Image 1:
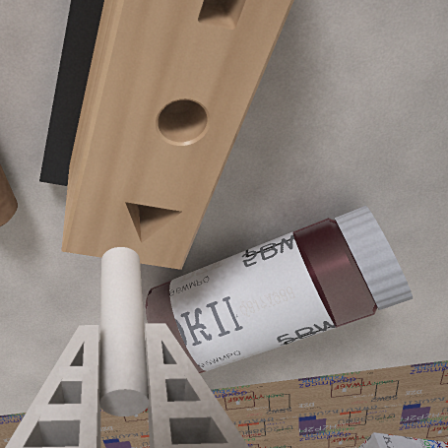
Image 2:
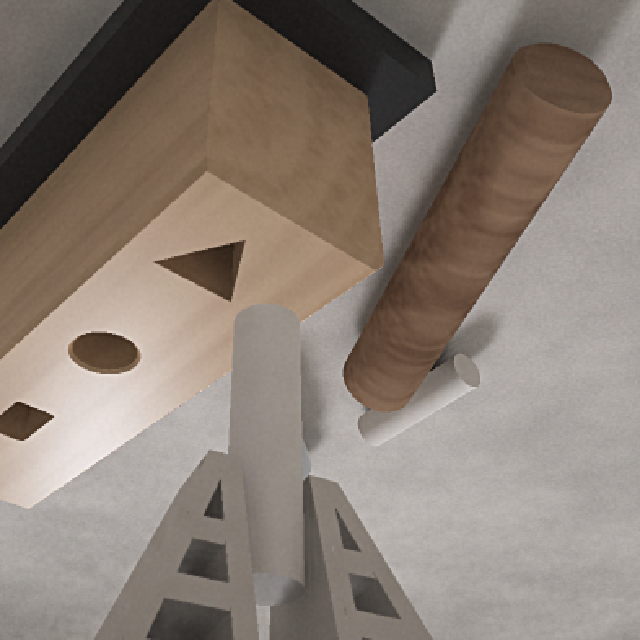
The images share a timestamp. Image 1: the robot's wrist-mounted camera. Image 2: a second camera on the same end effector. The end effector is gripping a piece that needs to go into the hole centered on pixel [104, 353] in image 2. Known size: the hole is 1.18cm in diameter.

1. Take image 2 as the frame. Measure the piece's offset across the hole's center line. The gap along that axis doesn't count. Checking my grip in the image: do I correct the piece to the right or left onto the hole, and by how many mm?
Left, 25.9 mm
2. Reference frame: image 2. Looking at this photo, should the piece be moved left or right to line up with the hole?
It should be moved left.
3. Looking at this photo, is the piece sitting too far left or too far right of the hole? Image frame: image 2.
It's sitting too far right.
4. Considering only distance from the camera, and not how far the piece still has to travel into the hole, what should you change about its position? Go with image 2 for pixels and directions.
Move it farther from the camera
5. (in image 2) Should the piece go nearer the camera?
No
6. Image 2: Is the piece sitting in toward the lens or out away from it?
in
